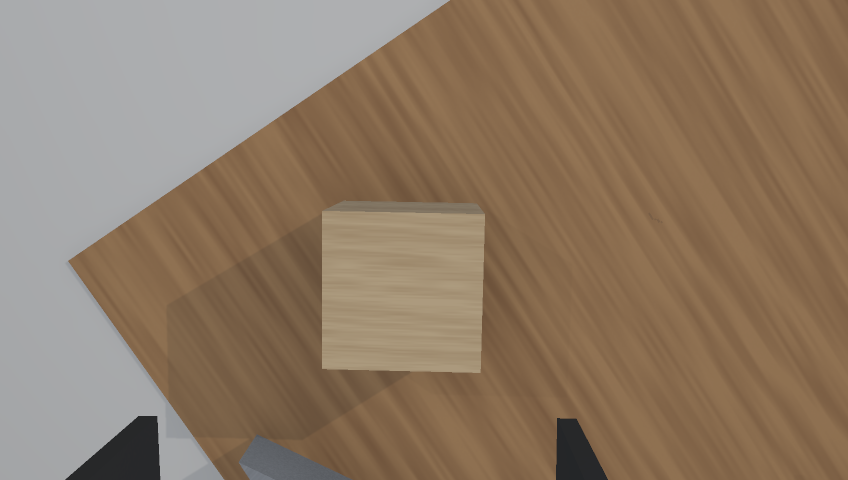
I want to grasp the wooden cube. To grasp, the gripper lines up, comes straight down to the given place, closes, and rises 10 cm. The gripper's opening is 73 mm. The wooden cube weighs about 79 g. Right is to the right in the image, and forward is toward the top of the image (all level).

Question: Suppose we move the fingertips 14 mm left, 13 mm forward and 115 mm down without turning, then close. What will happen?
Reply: A finger hits the wooden cube on the way in.

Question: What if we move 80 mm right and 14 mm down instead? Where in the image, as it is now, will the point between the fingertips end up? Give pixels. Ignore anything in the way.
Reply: [759, 445]

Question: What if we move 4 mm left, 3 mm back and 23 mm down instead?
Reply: [351, 438]
